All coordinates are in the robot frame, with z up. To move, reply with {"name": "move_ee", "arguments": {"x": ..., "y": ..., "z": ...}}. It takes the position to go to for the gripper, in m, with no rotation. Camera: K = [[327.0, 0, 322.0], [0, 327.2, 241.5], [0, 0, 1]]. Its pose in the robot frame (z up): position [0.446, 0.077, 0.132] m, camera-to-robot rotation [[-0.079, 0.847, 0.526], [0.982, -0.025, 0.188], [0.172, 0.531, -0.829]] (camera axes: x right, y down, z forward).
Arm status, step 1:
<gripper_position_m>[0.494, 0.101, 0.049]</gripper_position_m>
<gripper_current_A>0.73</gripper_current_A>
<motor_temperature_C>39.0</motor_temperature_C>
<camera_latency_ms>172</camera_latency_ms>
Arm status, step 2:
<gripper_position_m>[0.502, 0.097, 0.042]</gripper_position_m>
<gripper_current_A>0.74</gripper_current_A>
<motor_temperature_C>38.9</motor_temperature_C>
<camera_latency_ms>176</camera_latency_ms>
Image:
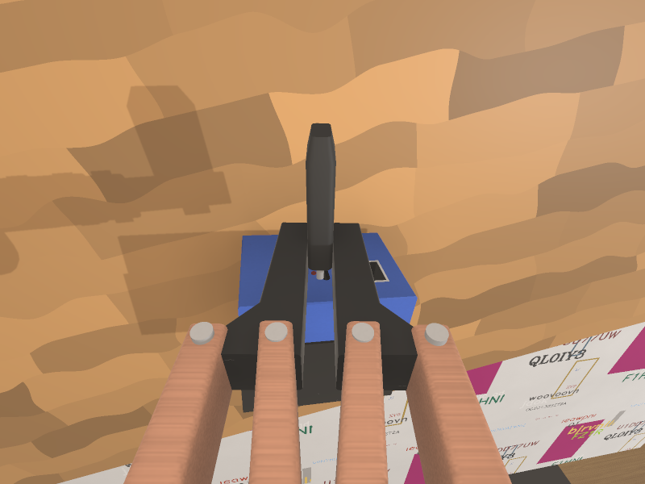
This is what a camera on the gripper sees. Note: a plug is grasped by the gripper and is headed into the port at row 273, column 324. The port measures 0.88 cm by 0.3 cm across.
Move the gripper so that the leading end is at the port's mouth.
{"name": "move_ee", "arguments": {"x": 0.511, "y": 0.101, "z": 0.031}}

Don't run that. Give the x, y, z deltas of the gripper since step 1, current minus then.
[0.008, -0.004, -0.007]

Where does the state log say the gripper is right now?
[0.502, 0.097, 0.042]
